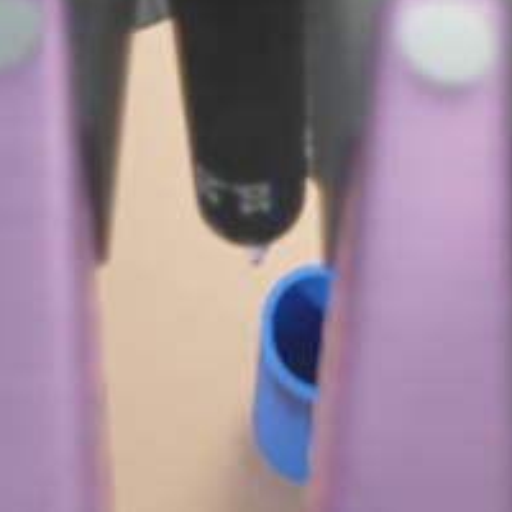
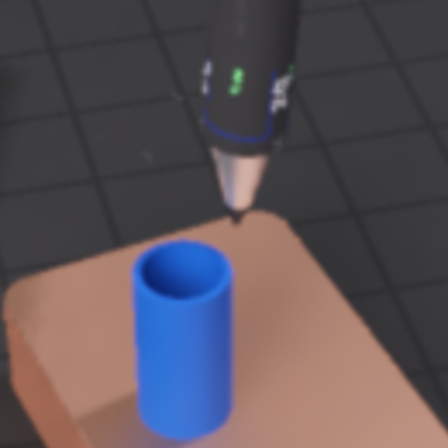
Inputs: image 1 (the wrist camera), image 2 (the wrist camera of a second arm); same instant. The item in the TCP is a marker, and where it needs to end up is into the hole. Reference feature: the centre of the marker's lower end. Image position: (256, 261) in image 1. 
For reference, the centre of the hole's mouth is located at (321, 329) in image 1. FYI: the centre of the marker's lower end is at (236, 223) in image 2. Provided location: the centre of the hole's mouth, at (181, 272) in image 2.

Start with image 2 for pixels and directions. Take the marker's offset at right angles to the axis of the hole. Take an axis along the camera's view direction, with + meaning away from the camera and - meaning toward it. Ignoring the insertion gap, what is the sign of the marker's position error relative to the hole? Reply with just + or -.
-
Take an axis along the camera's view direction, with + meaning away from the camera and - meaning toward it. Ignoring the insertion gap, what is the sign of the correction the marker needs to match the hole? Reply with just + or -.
+
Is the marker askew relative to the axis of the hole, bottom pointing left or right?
Left
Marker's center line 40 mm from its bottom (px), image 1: (241, 59)
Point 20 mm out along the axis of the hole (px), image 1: (335, 251)
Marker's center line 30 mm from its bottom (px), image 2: (251, 51)
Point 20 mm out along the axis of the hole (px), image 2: (179, 166)
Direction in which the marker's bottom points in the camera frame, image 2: [-0.07, 0.69, 0.72]
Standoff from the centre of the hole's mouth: 11.7 mm
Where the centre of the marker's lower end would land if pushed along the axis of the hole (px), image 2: (236, 284)
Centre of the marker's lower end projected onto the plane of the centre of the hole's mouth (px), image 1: (252, 305)
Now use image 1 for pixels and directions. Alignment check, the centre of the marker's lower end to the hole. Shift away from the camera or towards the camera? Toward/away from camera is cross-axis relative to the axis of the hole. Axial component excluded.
Towards
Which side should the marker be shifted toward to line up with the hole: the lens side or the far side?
the lens side
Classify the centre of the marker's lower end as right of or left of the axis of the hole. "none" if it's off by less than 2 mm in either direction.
Left
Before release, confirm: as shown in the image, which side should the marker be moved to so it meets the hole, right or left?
Right
